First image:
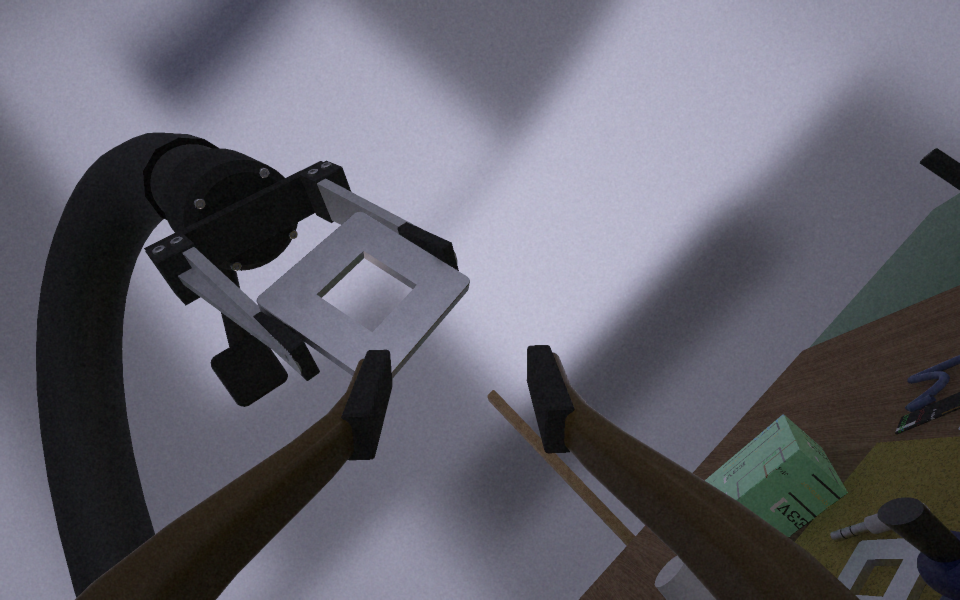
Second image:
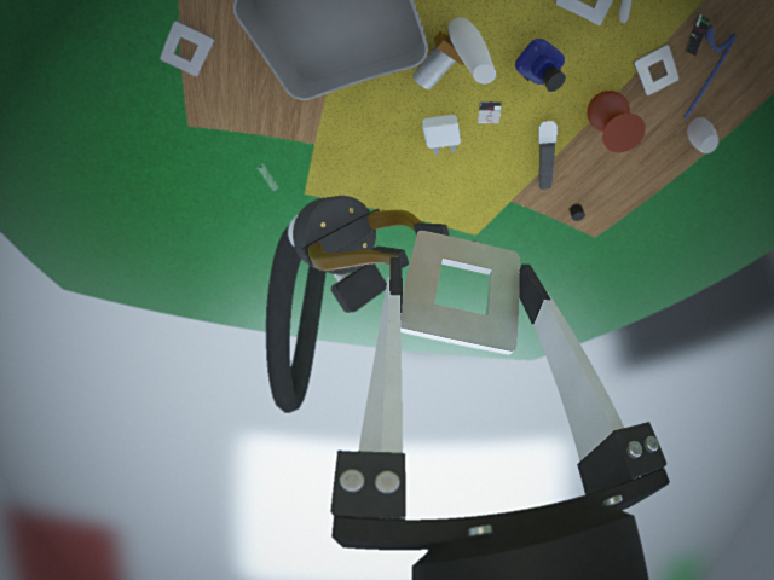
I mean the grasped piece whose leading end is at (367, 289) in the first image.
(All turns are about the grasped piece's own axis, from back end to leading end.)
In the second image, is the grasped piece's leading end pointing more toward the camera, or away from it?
away
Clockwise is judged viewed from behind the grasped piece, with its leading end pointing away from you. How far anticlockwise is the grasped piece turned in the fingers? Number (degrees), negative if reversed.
-12
